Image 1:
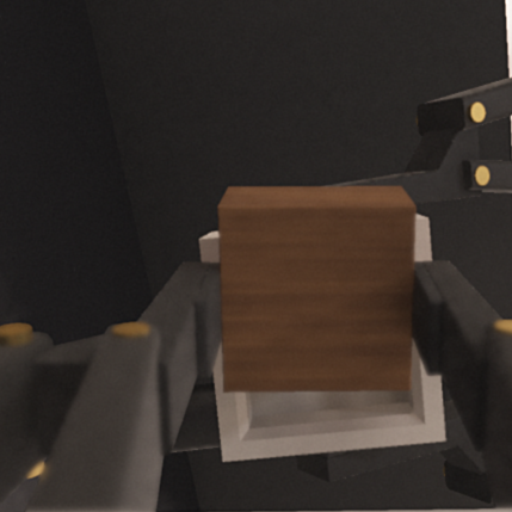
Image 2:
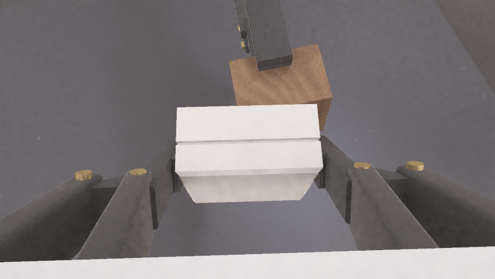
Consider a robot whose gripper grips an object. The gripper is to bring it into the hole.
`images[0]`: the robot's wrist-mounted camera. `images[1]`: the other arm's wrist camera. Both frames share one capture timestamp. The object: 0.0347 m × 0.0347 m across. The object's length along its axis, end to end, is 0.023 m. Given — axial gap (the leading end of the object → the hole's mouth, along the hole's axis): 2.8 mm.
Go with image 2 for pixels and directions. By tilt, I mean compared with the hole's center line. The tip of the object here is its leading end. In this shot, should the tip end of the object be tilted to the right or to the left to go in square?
It should be tilted to the left.
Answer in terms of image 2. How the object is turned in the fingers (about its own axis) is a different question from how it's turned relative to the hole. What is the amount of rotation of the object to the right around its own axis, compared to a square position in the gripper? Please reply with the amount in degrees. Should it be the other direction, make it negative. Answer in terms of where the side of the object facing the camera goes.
0.0
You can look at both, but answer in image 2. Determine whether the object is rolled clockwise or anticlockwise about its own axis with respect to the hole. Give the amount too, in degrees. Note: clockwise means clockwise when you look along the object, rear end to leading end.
clockwise, 5.1°
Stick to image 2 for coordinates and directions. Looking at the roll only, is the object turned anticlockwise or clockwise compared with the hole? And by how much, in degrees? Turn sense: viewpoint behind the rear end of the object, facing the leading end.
clockwise, 5.1°
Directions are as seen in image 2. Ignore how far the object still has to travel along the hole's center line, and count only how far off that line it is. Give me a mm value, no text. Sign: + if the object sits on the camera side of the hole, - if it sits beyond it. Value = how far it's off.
-1.6
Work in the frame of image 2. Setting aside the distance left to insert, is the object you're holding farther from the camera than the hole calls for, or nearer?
Farther
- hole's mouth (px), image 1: (324, 341)
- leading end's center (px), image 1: (315, 269)
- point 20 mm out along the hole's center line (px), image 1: (325, 362)
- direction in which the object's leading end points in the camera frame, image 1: [-0.03, -0.25, 0.97]
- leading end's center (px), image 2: (285, 123)
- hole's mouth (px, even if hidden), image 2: (246, 130)
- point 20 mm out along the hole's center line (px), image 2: (245, 86)
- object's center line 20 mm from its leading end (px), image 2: (275, 80)
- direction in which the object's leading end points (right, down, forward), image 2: [0.17, 0.93, -0.34]
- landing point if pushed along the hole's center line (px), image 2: (285, 130)
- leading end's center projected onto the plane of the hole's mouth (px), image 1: (315, 268)
